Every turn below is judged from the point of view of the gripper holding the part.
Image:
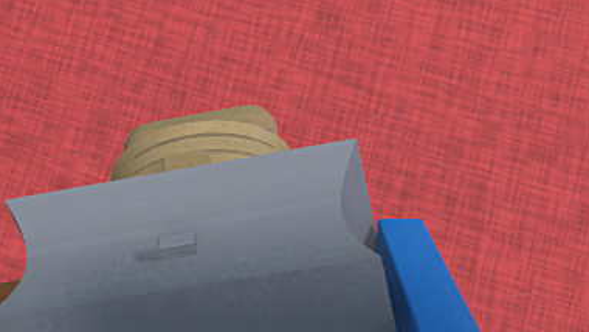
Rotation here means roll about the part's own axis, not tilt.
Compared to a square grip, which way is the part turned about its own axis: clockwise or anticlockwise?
anticlockwise
